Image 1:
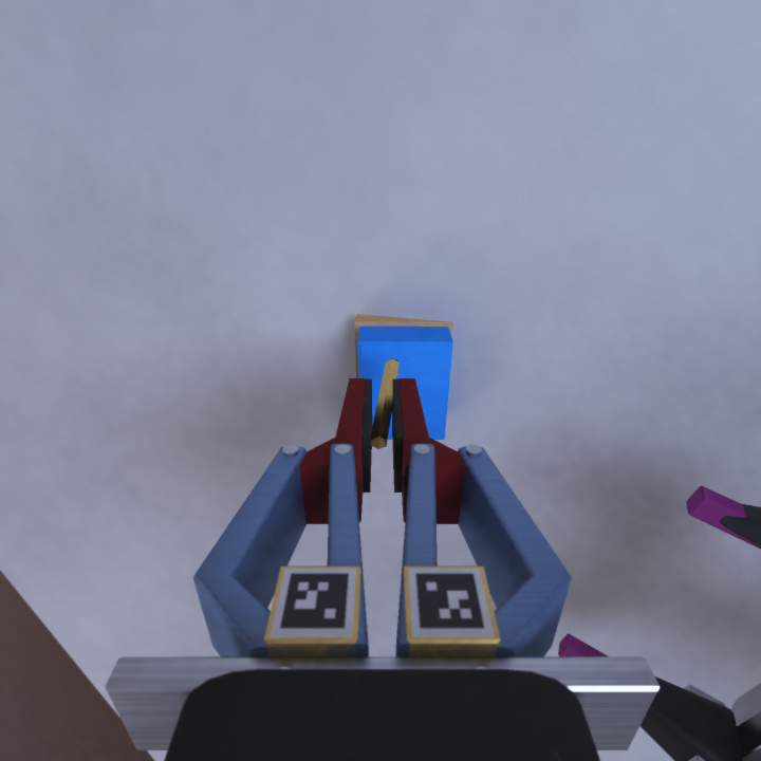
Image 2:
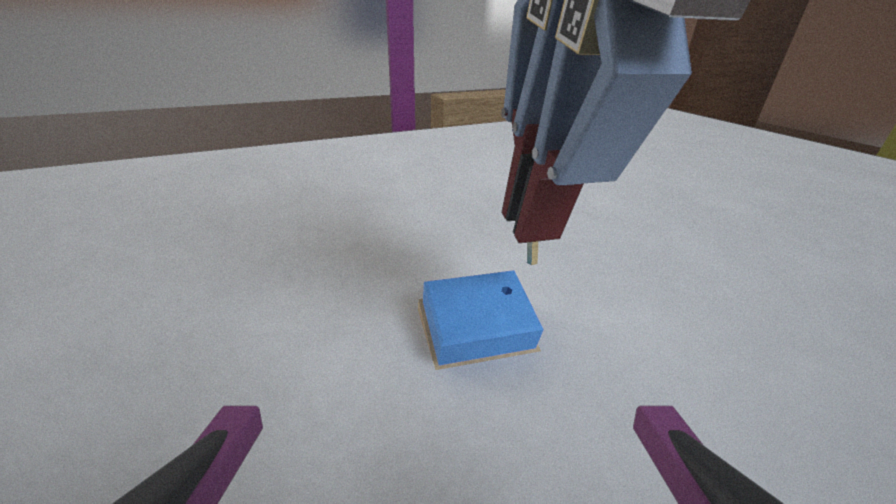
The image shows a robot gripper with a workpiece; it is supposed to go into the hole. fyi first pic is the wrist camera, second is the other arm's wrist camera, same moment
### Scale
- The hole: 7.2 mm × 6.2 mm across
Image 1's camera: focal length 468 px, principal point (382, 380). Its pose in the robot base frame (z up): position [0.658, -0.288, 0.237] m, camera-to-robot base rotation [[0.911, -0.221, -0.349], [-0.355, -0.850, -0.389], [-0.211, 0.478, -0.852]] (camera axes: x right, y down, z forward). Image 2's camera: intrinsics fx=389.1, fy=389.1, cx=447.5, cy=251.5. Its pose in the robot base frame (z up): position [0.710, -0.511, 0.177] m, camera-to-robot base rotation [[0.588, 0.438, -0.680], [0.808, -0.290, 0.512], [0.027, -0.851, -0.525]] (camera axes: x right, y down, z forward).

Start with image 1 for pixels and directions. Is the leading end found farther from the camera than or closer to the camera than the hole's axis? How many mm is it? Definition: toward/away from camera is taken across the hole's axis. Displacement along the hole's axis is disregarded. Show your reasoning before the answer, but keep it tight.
Image 1: leading end at (392, 364), hole at (392, 364)
Image 2: leading end at (532, 262), hole at (506, 290)
Let g be the gap along the axis, d the offset away from image 1's camera, and s the offset to the right in image 1
s ≈ 0.1 mm
In image 1 it looks 0.0 mm out along the axis: 0.46 g + 0.89 d = 0.0
In image 2 it looks 19.2 mm out along the axis: 0.68 g - 0.42 d - 0.6 s = 19.2
Solving: g = 21.5 mm, d = -11.1 mm
So: Closer, 11.1 mm
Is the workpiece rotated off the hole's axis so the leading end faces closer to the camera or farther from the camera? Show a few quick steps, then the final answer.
If it were straight, the workpiece would be seen about 27° from end-on
It's seen about 37° from end-on
Its rear end leans 37 - 27 = 10° farther from the camera, so its leading end points closer to the camera
So: Closer
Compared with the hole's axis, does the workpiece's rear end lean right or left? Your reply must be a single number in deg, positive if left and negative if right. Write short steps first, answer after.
Leading end at (392, 364)
30 mm back along its center line: (384, 410)
If it were straight, that would be at (394, 400)
The difference has a component of 10.6 px left
At about 2.62 px/mm, that's 10.6 / 2.62 = 4.0 mm
Its rear end leans asin(4.0 / 30) = 8° that way, so its leading end points right
So: +8
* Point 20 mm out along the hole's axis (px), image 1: (393, 384)
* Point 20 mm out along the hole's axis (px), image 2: (513, 266)
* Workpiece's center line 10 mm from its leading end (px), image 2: (532, 248)
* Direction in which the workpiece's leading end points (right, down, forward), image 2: [0.11, 0.78, 0.62]
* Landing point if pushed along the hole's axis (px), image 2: (524, 287)
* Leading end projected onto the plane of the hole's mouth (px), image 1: (391, 343)
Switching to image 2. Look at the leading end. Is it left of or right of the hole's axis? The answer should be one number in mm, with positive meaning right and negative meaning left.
+9.1
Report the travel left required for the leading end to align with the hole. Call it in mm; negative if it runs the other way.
+9.1
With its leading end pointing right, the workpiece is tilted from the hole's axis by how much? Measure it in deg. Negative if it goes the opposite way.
+12
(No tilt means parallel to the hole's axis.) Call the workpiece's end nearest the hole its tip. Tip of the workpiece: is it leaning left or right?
Right.
